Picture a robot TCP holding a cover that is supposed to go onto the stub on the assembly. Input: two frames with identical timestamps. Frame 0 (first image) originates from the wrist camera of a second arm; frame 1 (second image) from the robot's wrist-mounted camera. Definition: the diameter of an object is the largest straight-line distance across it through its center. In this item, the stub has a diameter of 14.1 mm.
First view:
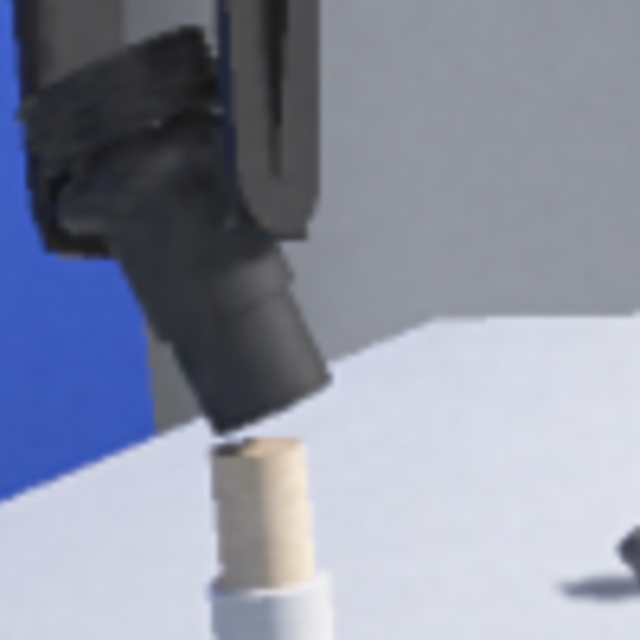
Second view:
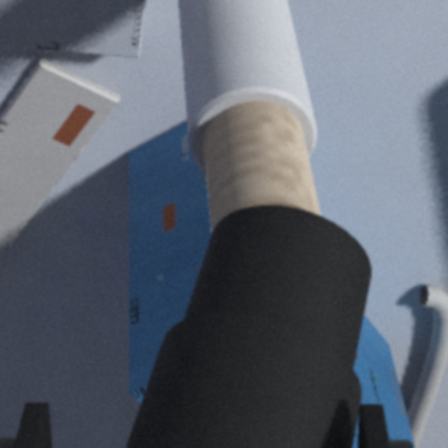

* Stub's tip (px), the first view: [255, 446]
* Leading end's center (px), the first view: [274, 409]
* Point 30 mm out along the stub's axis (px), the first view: [236, 243]
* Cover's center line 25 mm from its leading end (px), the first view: [199, 256]
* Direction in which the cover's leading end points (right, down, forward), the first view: [0.42, 0.89, 0.17]
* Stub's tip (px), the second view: [269, 244]
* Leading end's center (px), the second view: [290, 256]
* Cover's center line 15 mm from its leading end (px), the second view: [261, 366]
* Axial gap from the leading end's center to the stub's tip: 5.0 mm
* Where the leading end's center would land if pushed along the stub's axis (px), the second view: [285, 227]
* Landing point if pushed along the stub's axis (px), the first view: [277, 443]

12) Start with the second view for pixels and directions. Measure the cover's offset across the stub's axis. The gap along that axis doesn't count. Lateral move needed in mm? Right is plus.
-2.4 mm

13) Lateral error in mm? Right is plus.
2.4 mm

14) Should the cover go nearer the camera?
No

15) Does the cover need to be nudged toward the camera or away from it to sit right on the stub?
Away from it

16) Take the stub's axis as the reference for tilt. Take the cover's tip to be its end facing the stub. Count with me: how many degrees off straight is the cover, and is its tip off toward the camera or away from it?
7 degrees, toward the camera.

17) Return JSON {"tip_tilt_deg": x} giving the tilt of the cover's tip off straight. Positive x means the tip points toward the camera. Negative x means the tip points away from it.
{"tip_tilt_deg": 7}

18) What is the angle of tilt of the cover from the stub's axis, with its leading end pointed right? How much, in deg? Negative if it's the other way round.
20

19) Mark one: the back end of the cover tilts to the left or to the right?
left

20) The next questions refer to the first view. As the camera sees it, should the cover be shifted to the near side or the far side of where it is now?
the near side

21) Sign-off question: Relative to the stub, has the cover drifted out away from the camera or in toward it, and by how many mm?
Out away from the camera, 0.9 mm

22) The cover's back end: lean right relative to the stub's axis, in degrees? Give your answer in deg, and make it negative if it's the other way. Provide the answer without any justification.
-21

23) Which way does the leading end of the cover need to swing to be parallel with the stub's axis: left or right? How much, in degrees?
21 degrees left
